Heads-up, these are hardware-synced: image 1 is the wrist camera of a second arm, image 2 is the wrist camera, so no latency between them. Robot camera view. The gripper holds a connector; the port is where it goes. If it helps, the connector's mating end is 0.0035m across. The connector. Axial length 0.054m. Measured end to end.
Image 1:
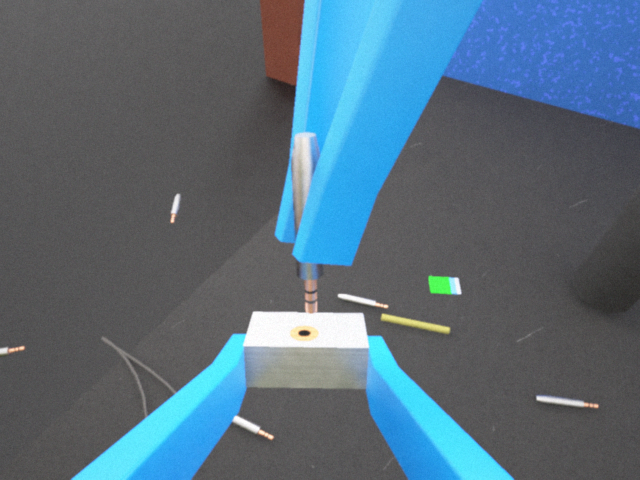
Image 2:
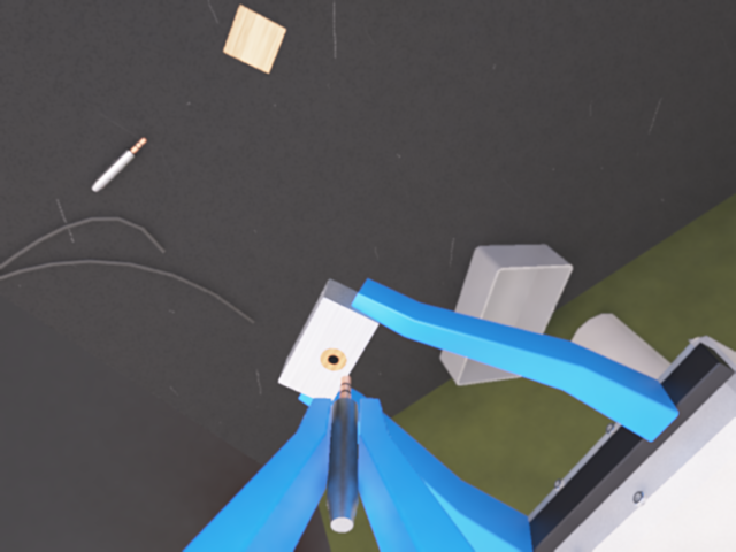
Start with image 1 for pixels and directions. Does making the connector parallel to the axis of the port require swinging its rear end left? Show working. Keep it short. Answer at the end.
Tip at (311, 311)
50 mm back along its center line: (306, 152)
If it were straight, that would be at (312, 147)
The difference has a component of 6.6 px left
At about 3.81 px/mm, that's 6.6 / 3.81 = 1.7 mm
Its rear end leans asin(1.7 / 50) = 2° that way, so its tip points right
Answer: No

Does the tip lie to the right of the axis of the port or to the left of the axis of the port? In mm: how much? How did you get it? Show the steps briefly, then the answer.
Tip at (311, 311), port at (304, 333)
Gap along the axis ≈ 10.9 mm
Pushed straight in, it lands at (311, 341)
Its miss has a component of 7.0 px right
Scale that way ≈ 3.09 px/mm
Offset = 7.0 / 3.09 = 2.3 mm
Answer: Right, 2.3 mm

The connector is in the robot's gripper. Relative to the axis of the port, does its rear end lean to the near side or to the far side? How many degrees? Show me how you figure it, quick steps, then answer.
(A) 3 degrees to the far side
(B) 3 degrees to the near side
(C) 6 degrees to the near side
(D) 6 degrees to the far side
If it were straight, the connector would be seen about 60° from end-on
It's seen about 54° from end-on
Its rear end leans 60 - 54 = 6° to the near side, so its tip points to the far side
Answer: C

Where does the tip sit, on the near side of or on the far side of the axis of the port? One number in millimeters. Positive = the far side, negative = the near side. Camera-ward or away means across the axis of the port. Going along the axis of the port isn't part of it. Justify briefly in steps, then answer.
Image 1: tip at (311, 311), port at (304, 333)
Image 2: tip at (345, 378), port at (333, 359)
Let g be the gap along the axis, d the offset away from image 1's camera, and s the offset to the right in image 1
s ≈ 2.3 mm
In image 1 it looks 6.5 mm out along the axis: 0.84 g + 0.54 d = 6.5
In image 2 it looks 5.4 mm across the axis (right is positive): -0.97 d + 0.22 s = 5.4
Solving: g = 11.0 mm, d = -5.0 mm
Answer: -5.0

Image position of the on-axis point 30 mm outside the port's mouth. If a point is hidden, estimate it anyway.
(304, 248)

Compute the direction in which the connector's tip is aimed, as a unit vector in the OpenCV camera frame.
[0.02, 0.89, 0.46]

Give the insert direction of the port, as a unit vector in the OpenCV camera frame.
[-0.01, 0.93, 0.36]

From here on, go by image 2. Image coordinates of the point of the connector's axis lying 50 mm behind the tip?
(342, 508)

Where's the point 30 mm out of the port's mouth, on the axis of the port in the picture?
(320, 414)

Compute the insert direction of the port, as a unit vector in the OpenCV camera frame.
[0.07, -0.41, 0.91]

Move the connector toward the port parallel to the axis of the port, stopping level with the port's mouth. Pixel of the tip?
(348, 360)

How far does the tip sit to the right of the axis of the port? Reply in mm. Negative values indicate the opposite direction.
5.4
